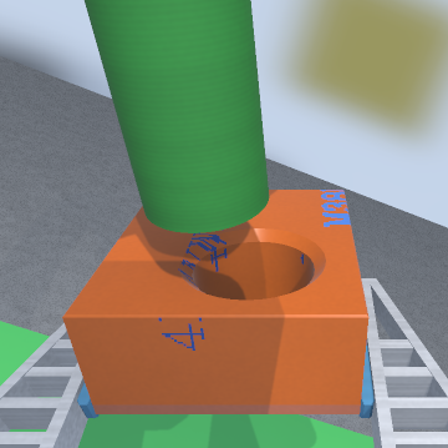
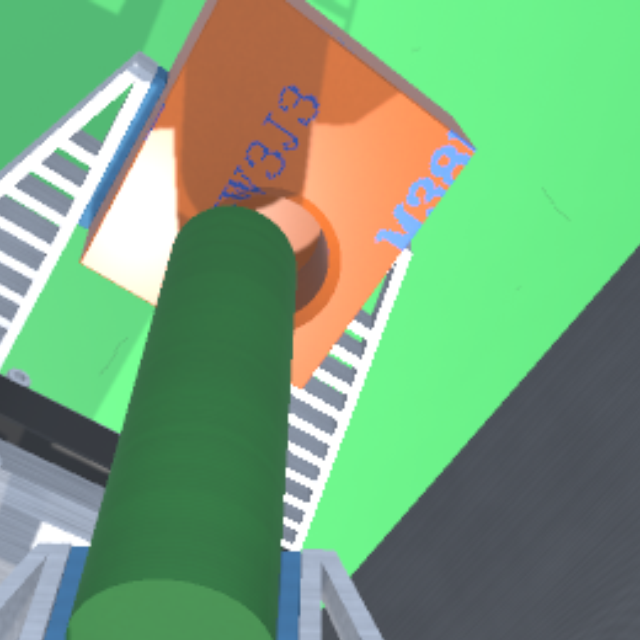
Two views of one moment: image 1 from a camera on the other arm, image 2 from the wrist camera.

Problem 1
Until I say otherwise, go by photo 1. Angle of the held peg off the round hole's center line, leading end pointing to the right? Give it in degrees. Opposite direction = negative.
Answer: 3
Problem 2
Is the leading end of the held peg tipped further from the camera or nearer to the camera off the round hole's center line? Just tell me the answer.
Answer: Further
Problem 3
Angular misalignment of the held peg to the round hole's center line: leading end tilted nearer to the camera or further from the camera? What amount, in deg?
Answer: Further, 6°
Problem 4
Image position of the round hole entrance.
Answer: [253, 259]
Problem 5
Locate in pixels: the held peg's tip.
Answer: [207, 200]
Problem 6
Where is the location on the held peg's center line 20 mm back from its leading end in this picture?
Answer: [179, 47]
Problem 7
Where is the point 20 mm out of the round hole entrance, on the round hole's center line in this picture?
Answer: [244, 127]
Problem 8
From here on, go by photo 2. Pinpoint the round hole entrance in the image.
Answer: [267, 264]
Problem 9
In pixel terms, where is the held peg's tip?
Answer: [233, 269]
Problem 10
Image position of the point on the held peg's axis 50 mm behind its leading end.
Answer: [198, 487]
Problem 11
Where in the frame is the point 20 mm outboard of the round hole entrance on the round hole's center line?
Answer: [273, 321]
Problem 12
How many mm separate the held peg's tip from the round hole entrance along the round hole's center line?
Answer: 9.9 mm
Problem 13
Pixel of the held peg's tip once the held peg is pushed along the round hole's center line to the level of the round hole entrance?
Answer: [232, 243]
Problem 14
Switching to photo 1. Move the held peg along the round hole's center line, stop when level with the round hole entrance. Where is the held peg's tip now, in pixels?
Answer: [214, 260]
